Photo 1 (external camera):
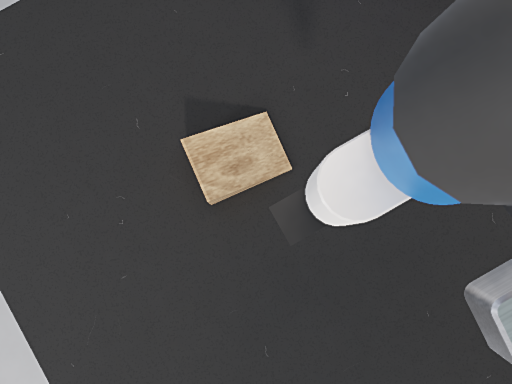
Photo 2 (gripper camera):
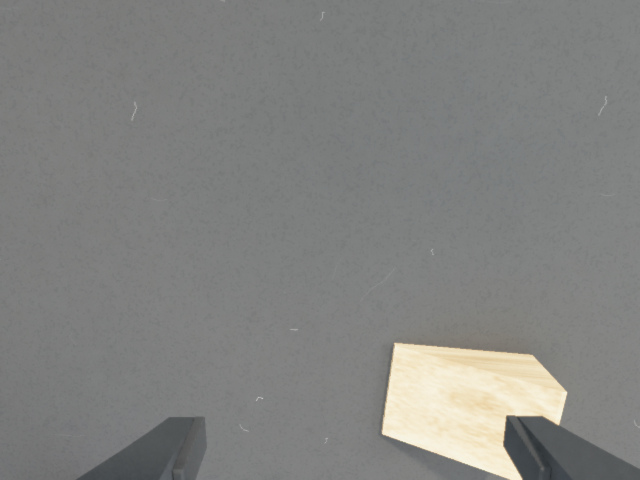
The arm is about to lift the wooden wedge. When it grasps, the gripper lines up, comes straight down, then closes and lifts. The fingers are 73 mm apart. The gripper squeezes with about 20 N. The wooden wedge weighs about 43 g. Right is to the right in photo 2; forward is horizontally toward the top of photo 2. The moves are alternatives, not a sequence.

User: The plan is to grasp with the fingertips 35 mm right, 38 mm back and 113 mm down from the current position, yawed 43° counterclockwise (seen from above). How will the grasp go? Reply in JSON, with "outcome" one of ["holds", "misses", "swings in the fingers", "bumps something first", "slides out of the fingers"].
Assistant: {"outcome": "slides out of the fingers"}

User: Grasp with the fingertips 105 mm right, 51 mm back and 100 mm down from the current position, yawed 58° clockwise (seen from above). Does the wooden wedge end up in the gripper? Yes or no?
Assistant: No
